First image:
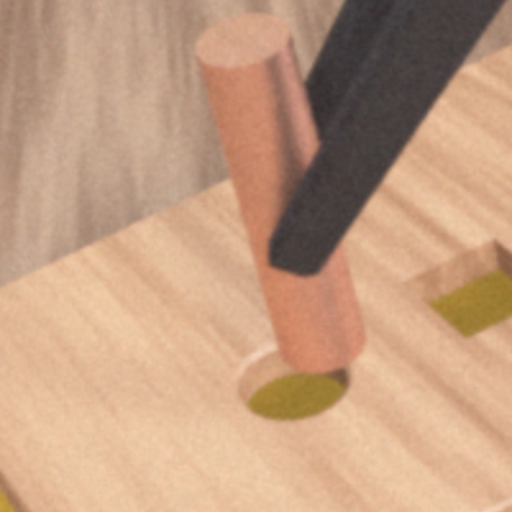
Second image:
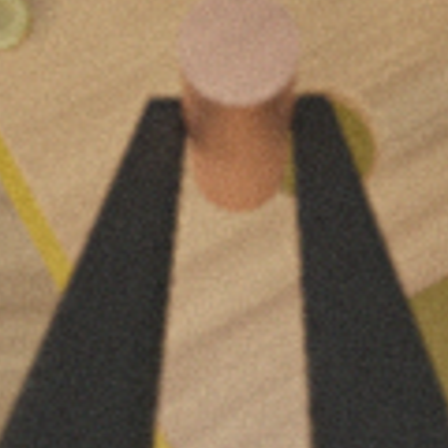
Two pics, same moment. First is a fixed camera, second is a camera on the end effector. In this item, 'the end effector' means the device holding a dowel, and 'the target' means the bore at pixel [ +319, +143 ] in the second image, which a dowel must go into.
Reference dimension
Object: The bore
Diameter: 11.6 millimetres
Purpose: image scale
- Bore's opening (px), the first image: (291, 379)
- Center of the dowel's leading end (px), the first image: (322, 343)
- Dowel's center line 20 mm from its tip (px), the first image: (281, 187)
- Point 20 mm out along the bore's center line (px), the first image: (258, 236)
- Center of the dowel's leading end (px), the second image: (238, 166)
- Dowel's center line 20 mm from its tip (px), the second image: (238, 110)
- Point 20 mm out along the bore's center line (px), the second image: (328, 96)
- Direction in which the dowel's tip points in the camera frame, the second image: [0.00, 0.25, 0.97]
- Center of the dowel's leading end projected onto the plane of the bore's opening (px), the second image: (240, 189)
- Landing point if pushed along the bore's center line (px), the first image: (340, 427)
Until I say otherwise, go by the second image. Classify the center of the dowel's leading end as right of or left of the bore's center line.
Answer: Left
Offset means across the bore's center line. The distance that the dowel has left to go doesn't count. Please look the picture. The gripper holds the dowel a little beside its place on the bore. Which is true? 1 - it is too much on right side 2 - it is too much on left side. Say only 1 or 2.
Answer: 2
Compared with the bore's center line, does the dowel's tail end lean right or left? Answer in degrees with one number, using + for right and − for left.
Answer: 1
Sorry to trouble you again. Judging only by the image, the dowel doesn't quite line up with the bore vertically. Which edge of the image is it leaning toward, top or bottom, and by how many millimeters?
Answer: Bottom, 4.7 mm
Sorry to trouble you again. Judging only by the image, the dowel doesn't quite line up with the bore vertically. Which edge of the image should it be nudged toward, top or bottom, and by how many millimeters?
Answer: Top, 4.7 mm
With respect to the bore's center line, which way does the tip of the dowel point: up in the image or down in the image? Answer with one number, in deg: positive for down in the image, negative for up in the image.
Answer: 2
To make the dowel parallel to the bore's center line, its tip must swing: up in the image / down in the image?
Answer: Up
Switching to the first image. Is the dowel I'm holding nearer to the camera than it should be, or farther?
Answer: It's nearer than it should be.
